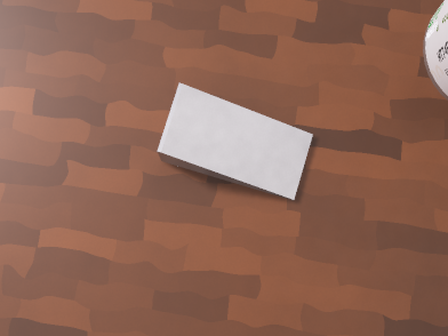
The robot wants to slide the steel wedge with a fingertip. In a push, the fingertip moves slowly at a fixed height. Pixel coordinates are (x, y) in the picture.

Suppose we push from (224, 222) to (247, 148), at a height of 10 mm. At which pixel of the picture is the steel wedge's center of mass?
(219, 139)

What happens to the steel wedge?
It slides, and turns counterclockwise by about 35° (seen from above).
